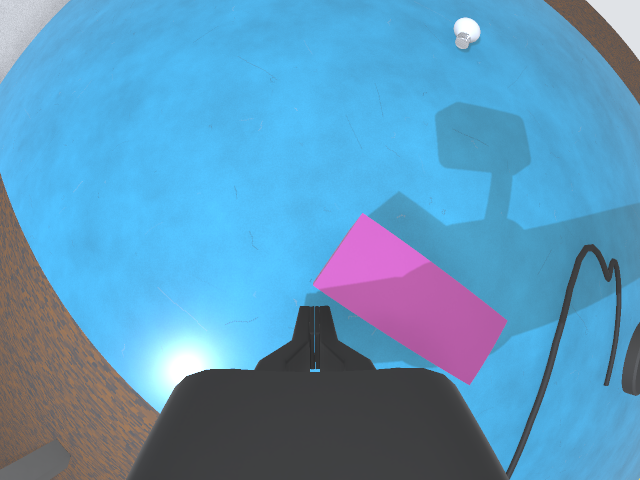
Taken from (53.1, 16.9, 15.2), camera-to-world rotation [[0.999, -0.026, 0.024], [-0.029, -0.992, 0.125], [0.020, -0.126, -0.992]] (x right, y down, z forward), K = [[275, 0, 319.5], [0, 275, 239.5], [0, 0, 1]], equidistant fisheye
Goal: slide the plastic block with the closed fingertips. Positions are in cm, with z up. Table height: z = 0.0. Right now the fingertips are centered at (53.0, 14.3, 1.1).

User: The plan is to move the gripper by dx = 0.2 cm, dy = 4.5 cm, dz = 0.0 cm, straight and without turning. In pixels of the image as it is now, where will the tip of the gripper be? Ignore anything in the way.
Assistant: (315, 237)

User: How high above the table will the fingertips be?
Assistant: 1.1 cm

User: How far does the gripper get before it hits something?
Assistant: About 0.7 cm

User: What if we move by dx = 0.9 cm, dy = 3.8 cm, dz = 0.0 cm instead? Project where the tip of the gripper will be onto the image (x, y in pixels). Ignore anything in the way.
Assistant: (329, 249)

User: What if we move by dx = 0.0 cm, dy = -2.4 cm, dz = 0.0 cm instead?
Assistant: (316, 366)

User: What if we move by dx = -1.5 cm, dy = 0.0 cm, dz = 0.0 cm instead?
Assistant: (286, 323)
